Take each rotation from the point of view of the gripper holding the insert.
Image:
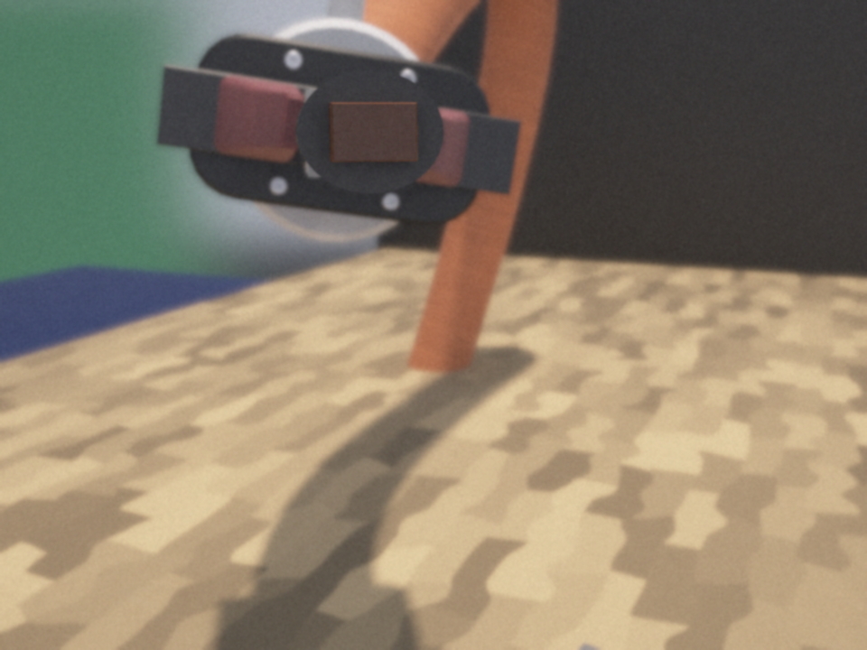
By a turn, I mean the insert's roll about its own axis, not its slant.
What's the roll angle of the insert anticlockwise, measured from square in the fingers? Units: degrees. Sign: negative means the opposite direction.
-8.8
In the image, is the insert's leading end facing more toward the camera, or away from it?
Toward
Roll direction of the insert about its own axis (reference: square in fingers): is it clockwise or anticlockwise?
Clockwise
